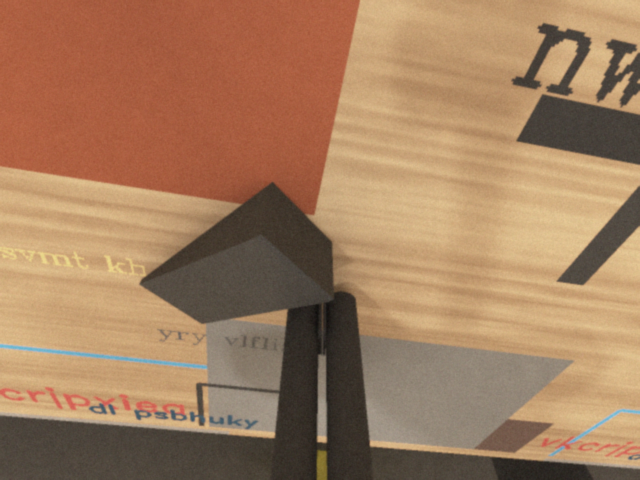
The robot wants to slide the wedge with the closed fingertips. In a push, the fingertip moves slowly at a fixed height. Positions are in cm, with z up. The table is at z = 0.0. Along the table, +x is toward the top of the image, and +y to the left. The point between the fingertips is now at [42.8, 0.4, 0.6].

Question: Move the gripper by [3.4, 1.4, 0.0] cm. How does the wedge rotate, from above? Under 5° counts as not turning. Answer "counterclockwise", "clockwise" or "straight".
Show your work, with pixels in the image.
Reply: The push goes from [322, 299] to [282, 234].
In the image, it goes mostly up.
The center of mass is at [245, 267]. Projected to the push's height, it's at [247, 259].
The push's line passes right of the center of mass.
Pushing up, right of the center of mass, turns it counterclockwise.
Answer: counterclockwise
